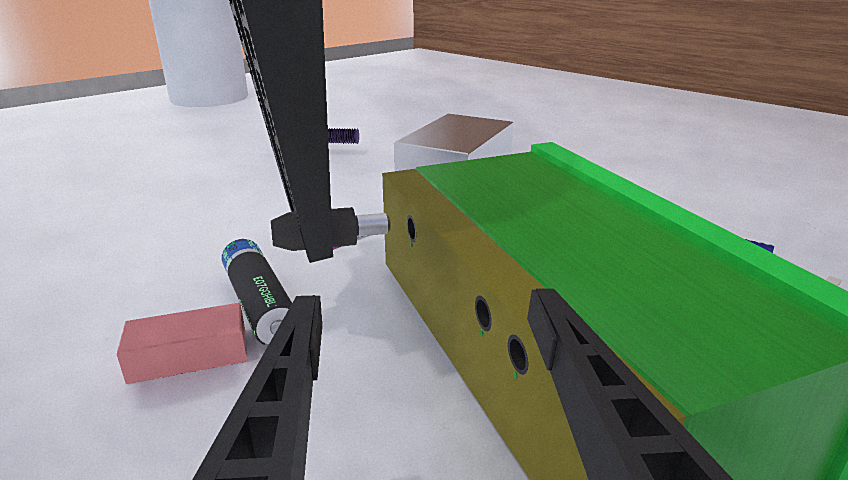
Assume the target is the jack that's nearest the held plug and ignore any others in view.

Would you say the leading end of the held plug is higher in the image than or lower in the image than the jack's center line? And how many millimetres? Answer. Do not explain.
Higher, 3.7 mm
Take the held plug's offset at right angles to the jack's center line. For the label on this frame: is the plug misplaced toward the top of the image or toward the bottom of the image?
Top
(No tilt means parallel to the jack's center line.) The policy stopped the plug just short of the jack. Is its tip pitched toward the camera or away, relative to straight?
Its tip is pitched toward the camera.
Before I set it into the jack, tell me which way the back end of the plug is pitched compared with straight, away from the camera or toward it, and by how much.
Away from the camera by 4°
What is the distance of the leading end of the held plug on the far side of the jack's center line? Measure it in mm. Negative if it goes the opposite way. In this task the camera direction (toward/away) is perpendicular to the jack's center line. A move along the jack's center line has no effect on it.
0.6
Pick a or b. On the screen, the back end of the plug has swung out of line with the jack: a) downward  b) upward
b
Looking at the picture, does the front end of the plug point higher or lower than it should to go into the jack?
lower
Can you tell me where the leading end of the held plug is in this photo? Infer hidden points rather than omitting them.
[389, 223]
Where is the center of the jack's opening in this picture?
[411, 228]
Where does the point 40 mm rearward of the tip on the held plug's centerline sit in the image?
[285, 232]
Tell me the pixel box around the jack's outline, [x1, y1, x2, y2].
[407, 218, 415, 239]
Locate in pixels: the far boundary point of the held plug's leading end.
[387, 223]
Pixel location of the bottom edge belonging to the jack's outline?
[413, 239]
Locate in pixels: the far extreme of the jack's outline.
[408, 229]
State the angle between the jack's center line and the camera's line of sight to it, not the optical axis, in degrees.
72 degrees
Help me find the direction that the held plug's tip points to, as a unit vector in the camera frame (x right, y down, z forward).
[0.96, -0.09, 0.26]
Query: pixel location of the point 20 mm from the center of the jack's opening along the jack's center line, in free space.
[363, 236]
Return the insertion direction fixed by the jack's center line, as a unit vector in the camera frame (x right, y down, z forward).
[0.93, -0.17, 0.32]
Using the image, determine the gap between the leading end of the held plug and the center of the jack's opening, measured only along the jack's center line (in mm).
8.6 mm
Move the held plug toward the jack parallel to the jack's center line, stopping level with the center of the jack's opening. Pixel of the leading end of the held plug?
[409, 219]
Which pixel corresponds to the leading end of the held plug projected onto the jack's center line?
[391, 232]
